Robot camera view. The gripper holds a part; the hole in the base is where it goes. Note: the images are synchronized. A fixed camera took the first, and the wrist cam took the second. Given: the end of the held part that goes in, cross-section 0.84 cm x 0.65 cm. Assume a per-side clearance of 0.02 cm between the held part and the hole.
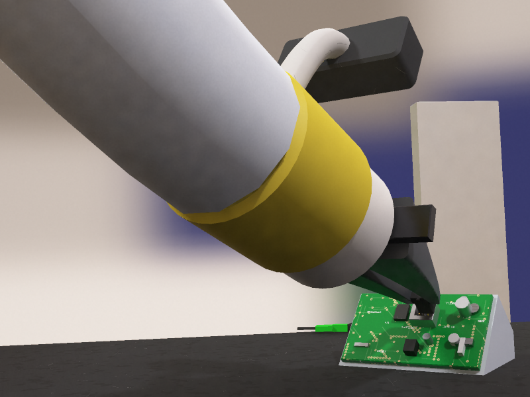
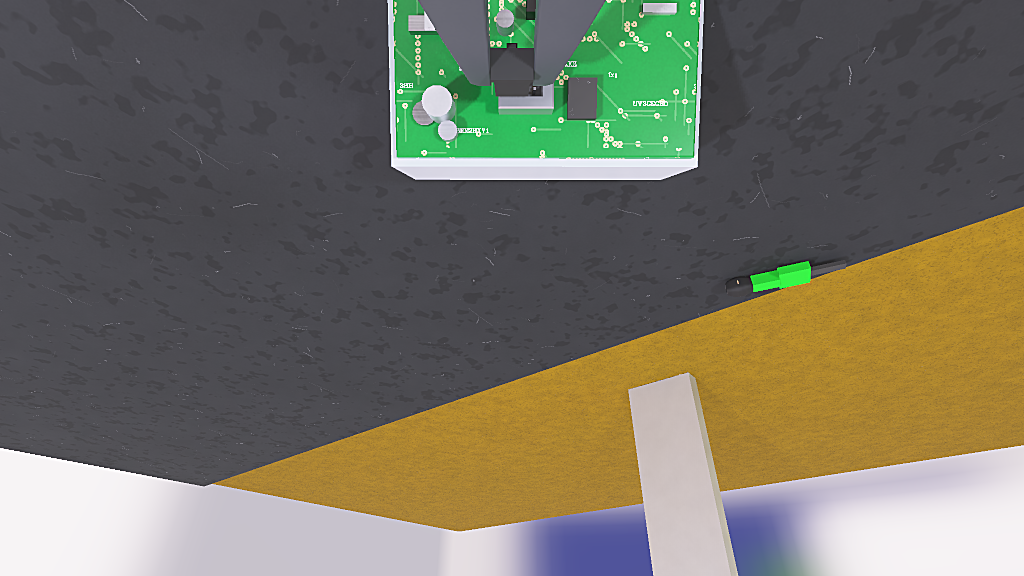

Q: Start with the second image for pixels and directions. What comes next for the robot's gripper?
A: Move the part 3.7 mm right and 0.6 mm away from the camera. Then push it straight in.

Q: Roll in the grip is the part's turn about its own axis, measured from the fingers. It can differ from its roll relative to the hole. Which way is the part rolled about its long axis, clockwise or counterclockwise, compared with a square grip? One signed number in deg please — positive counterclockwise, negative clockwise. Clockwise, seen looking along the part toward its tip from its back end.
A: 0
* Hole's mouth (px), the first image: (422, 310)
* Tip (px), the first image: (428, 309)
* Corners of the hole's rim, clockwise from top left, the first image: (416, 305), (430, 306), (428, 315), (414, 315)
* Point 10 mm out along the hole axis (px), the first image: (416, 300)
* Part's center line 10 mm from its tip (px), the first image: (422, 299)
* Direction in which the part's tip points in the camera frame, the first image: [0.44, 0.68, 0.59]
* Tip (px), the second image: (512, 83)
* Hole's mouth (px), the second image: (526, 82)
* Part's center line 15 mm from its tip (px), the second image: (512, 64)
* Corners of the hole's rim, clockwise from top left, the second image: (509, 69), (543, 69), (542, 96), (509, 96)
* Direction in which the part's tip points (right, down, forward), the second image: [0.00, -0.11, 0.99]
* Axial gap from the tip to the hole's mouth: 0.9 mm
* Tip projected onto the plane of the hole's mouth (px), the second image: (512, 84)
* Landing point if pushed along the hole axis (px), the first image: (428, 310)
